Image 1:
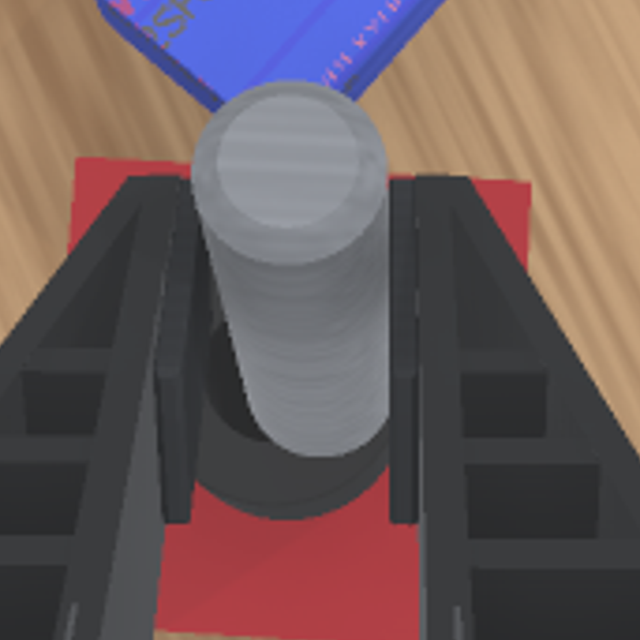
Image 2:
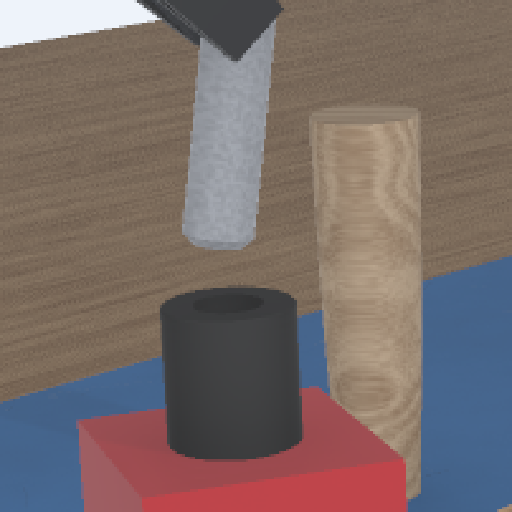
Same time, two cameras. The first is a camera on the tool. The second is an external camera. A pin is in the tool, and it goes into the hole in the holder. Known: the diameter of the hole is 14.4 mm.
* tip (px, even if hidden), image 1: [321, 389]
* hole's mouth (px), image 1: [274, 370]
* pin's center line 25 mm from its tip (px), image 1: [310, 310]
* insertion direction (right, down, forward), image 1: [0.04, 0.24, 0.97]
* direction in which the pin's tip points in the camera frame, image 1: [0.05, 0.39, 0.92]
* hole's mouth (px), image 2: [227, 303]
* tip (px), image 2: [217, 245]
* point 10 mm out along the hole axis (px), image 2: [225, 254]
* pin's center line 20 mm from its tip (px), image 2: [227, 143]
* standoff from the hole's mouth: 0.0134 m
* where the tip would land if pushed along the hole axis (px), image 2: [221, 312]
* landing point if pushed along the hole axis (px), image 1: [326, 403]
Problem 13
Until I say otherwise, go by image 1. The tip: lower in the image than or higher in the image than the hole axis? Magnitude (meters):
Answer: 0.0033 m lower
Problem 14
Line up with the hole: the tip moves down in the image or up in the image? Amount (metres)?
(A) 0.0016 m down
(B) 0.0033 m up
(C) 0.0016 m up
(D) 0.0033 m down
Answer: B
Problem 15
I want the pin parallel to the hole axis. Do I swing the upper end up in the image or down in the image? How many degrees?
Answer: 9 deg down
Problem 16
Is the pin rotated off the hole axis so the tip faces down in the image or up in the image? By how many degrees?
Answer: 9 deg down
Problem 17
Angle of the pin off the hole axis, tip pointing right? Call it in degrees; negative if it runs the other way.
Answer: 0
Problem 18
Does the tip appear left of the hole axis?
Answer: no
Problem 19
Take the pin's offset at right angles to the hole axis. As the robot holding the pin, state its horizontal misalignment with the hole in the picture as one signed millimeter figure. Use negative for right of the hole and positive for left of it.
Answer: -5.2 mm
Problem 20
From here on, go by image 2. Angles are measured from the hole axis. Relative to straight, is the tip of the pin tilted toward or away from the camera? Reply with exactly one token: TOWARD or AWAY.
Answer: TOWARD
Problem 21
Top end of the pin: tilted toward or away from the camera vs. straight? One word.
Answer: away
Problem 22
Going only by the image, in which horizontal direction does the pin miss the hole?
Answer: Leftward
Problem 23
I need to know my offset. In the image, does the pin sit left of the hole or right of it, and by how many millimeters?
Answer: Left of it, 1.4 mm
